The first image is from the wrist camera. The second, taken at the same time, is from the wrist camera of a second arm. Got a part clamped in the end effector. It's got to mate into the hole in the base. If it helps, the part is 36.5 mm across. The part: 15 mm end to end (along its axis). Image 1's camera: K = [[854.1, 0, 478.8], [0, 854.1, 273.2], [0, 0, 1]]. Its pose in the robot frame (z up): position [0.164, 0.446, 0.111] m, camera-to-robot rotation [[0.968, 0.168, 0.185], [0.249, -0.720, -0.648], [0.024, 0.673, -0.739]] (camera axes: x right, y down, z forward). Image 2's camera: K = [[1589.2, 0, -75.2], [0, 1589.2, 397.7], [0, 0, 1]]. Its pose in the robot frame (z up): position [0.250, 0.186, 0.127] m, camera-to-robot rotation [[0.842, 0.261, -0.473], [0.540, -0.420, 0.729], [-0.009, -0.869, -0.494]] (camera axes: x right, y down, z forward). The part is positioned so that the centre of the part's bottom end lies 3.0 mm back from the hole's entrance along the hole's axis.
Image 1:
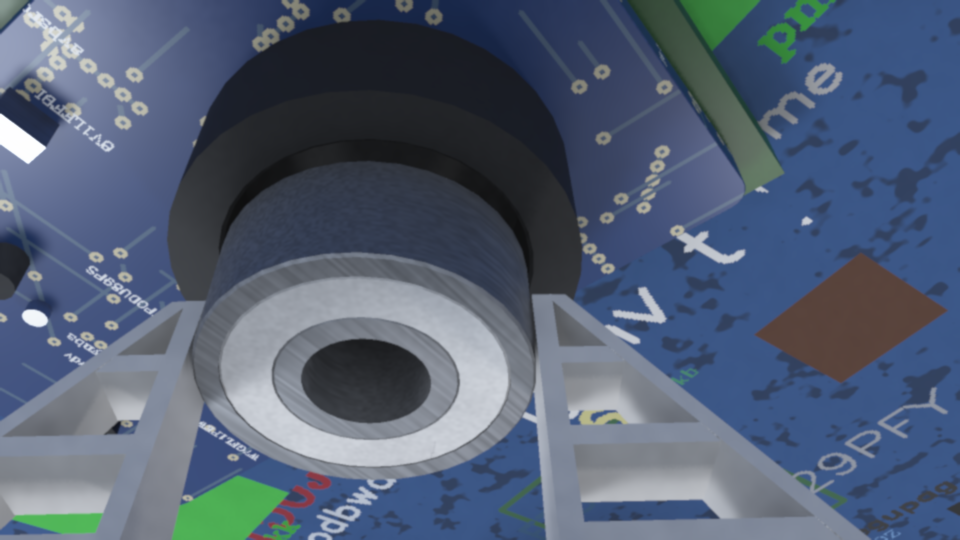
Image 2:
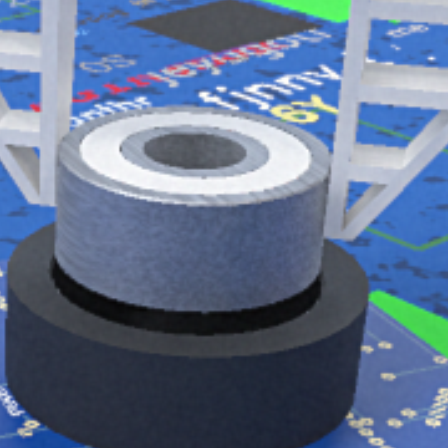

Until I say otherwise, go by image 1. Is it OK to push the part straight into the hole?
Yes. It's lined up and straight, so guide it straight in.
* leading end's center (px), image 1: [375, 286]
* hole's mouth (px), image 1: [378, 270]
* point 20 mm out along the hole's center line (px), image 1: [366, 397]
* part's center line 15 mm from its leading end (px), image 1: [366, 382]
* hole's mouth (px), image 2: [185, 272]
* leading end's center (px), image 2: [186, 253]
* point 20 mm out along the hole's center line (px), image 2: [196, 137]
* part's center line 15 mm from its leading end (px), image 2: [194, 151]
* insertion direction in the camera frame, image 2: [0.01, 0.87, 0.49]
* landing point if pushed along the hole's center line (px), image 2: [184, 272]
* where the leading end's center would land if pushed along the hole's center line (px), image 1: [377, 270]
